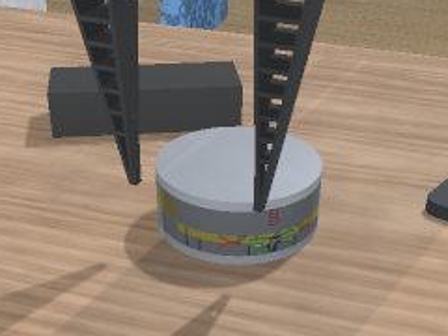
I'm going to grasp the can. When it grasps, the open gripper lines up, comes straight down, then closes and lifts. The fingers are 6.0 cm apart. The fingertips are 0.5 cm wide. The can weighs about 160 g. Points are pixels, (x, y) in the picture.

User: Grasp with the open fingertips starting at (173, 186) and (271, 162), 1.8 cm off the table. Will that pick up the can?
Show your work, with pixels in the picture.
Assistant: Way in: a finger hits the can at (173, 159).
Answer: No.
